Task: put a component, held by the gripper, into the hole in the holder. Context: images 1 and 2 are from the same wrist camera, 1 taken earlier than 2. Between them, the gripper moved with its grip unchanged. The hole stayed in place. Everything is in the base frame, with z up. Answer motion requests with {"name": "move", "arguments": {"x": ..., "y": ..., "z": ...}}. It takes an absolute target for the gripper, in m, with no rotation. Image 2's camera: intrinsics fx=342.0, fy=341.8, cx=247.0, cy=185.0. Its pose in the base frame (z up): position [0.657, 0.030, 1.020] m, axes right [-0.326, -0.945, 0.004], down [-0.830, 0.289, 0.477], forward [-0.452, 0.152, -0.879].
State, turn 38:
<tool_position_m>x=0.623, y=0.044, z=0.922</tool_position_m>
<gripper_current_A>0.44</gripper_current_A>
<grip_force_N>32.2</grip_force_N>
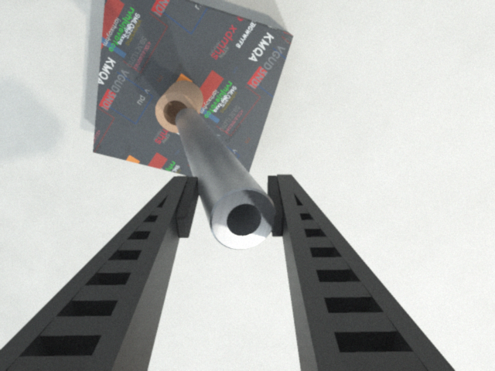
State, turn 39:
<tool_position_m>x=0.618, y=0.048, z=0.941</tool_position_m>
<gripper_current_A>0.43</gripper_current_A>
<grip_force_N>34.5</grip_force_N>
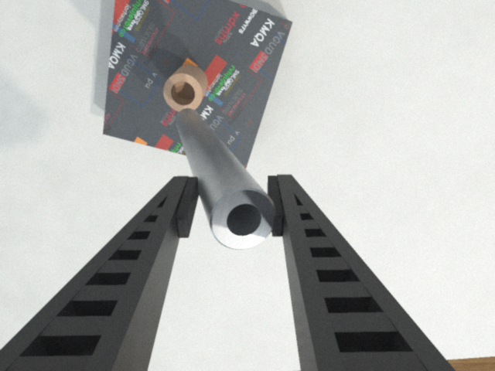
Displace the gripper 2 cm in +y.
{"name": "move", "arguments": {"x": 0.618, "y": 0.068, "z": 0.941}}
